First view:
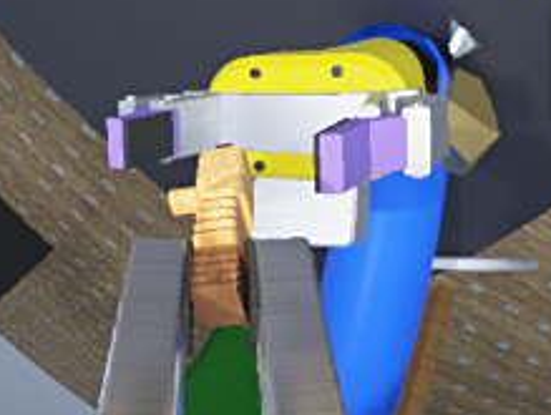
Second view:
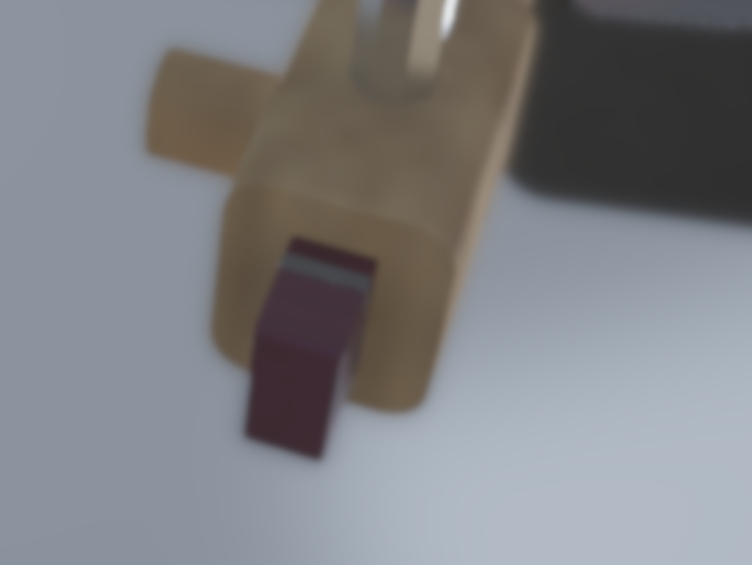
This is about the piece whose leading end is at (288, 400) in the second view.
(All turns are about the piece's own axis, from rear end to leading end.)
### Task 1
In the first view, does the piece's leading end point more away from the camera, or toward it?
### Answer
Away
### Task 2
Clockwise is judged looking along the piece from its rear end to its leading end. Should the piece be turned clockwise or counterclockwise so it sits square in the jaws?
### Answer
Clockwise
